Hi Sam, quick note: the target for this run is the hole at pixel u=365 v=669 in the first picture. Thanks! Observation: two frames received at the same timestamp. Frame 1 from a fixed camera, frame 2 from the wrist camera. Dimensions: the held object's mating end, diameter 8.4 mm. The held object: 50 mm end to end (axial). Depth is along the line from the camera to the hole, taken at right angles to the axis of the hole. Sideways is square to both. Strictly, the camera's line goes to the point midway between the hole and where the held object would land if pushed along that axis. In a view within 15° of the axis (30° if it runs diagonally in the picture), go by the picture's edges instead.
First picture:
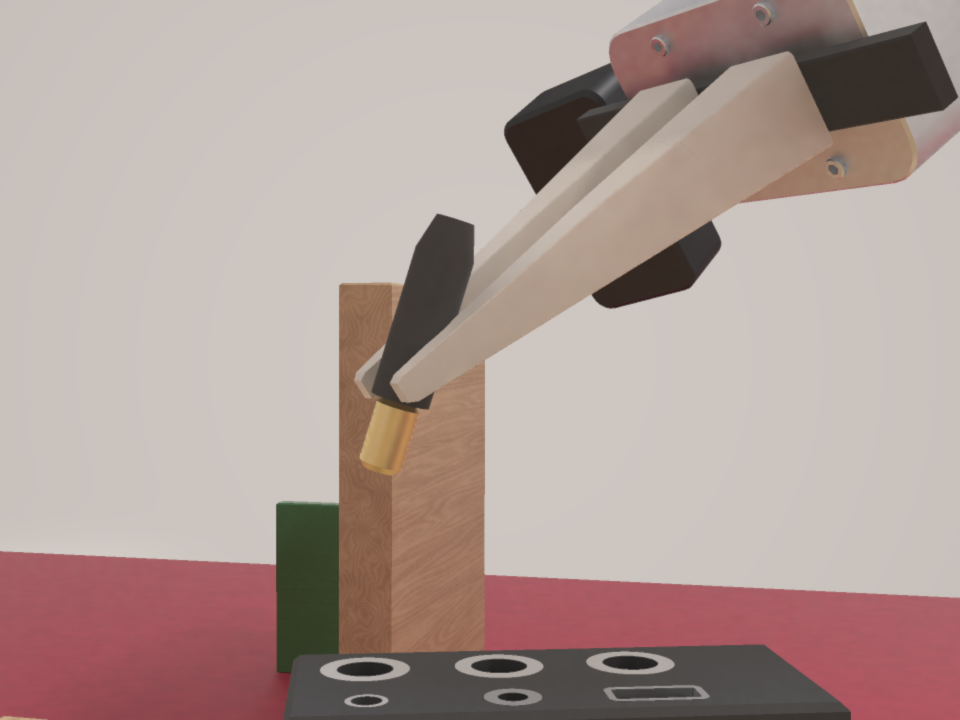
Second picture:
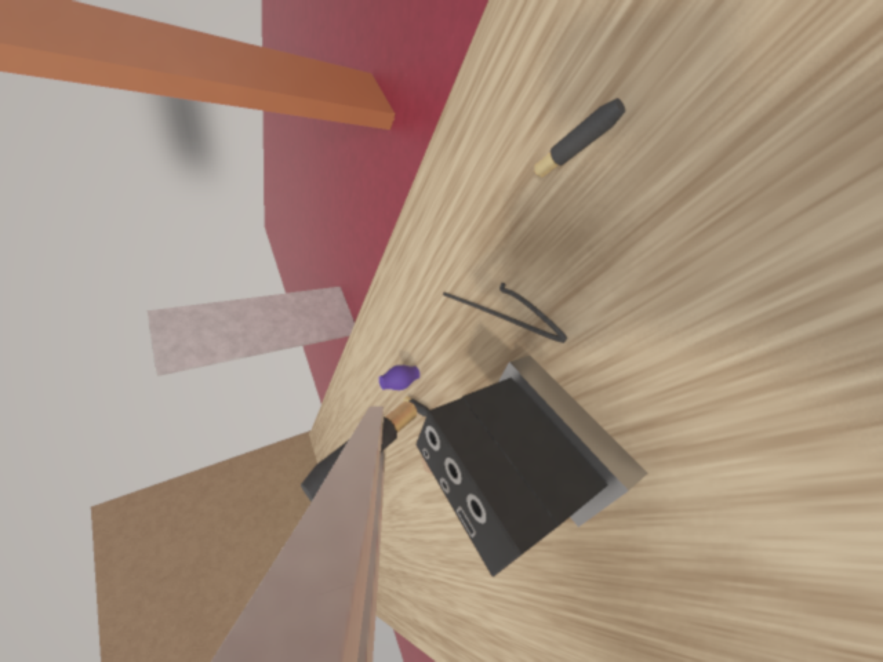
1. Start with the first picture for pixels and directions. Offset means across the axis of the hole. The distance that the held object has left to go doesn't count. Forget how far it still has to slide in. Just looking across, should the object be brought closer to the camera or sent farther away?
closer
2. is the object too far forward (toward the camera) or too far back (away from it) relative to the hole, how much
too far back, 47 mm
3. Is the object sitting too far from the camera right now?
Yes
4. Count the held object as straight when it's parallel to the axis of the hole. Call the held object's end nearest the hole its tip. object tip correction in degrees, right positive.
17
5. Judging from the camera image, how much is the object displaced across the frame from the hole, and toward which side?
2 mm toward the right
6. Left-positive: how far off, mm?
-2 mm
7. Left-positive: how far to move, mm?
2 mm
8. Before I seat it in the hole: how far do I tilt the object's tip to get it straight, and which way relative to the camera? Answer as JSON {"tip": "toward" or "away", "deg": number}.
{"tip": "toward", "deg": 3}
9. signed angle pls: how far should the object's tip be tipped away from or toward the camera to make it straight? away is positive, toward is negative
-3°
